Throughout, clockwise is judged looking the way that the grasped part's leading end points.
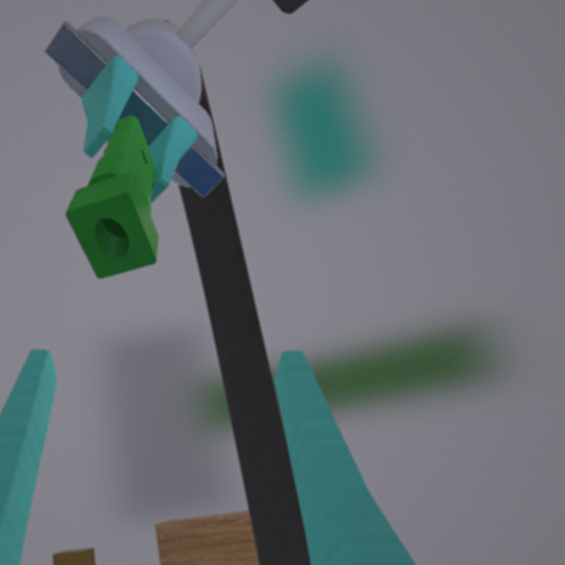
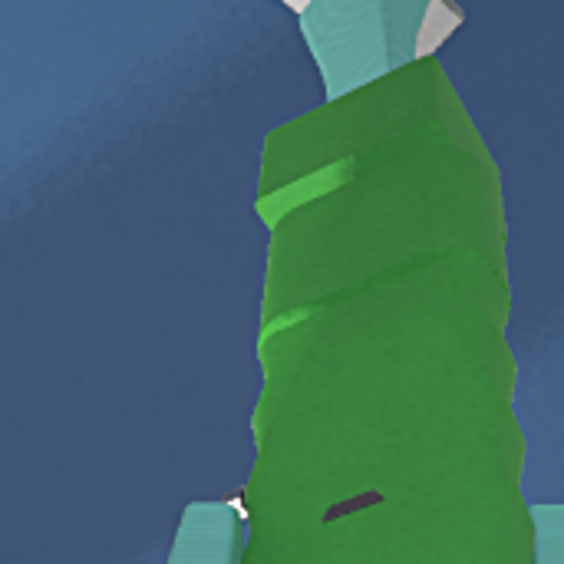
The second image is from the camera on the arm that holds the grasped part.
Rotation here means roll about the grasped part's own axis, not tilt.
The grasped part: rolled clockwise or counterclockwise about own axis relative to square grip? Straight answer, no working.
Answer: Counterclockwise
